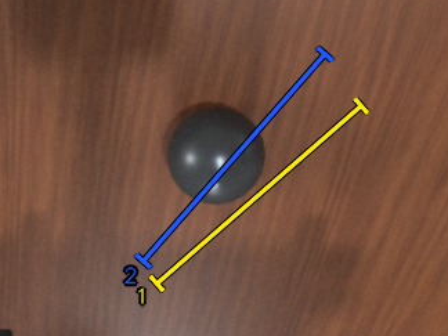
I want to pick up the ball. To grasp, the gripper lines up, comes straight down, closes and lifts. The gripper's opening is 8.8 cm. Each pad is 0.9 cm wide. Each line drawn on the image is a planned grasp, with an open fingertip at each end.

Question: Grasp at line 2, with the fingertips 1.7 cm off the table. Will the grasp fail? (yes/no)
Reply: no
